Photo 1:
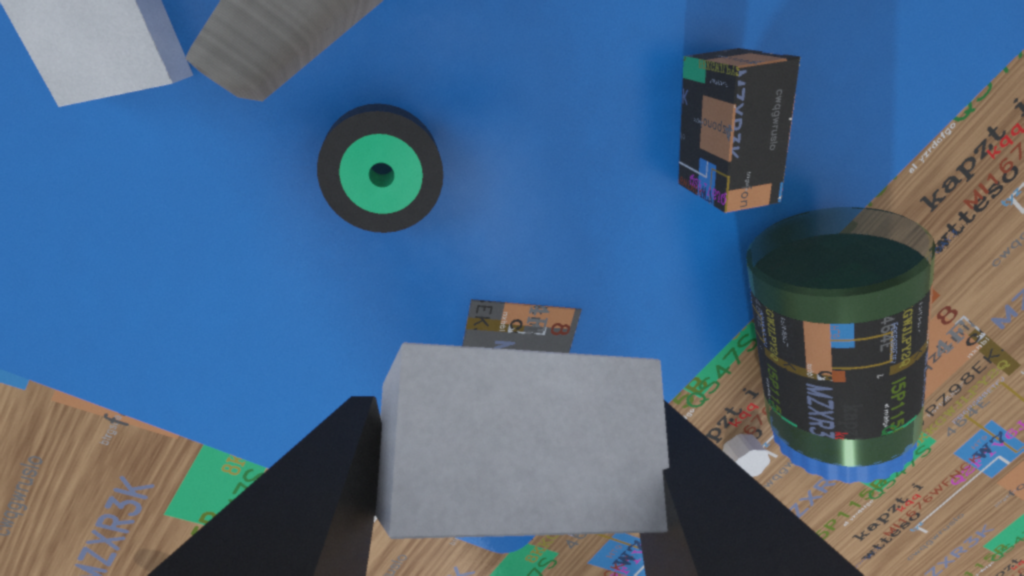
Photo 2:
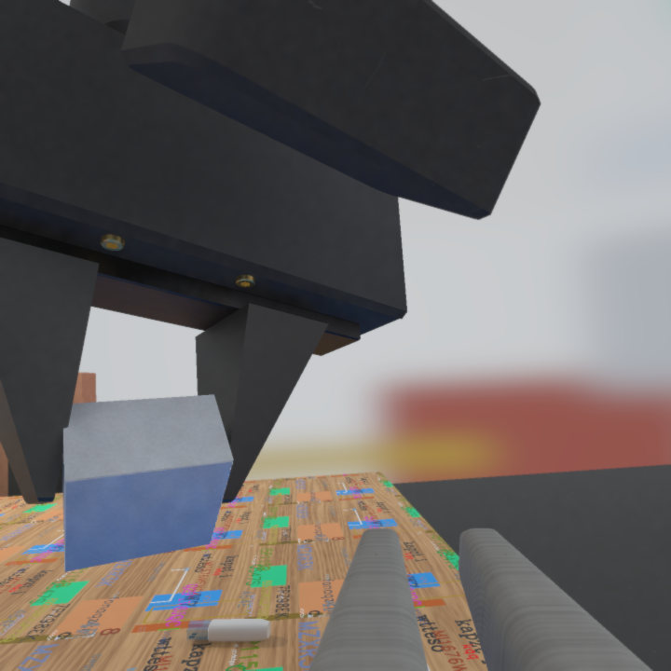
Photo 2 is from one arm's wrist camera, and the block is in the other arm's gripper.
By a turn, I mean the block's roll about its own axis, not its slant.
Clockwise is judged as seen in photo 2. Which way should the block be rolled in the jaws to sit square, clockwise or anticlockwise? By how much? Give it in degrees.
15.7 deg clockwise

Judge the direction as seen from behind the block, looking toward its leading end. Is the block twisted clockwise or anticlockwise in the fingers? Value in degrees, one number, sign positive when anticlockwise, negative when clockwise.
-15.7
